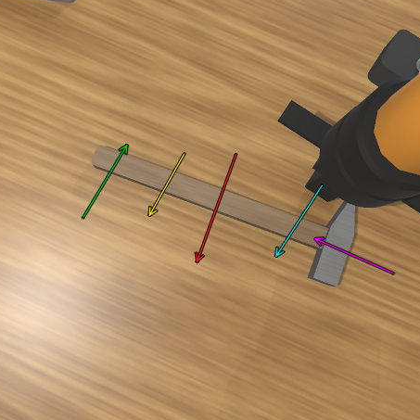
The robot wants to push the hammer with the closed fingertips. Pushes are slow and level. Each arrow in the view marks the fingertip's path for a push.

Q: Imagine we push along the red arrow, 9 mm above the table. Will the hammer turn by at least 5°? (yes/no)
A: yes
